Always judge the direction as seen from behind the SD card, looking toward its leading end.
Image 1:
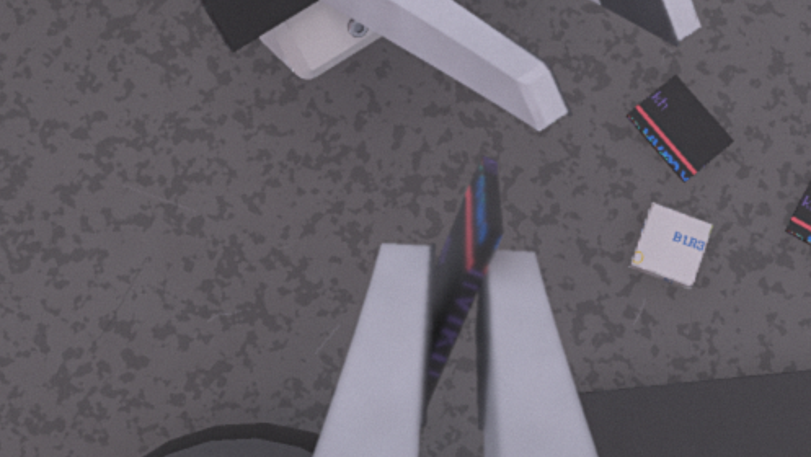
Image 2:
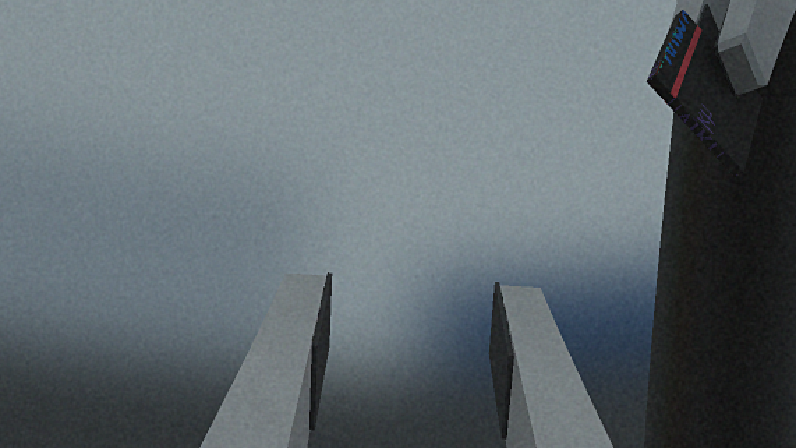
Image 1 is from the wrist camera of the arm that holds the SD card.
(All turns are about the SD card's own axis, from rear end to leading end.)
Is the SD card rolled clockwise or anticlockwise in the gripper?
clockwise

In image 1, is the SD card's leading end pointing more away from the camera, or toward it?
away

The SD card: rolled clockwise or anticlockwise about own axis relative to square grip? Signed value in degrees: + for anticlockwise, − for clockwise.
-19
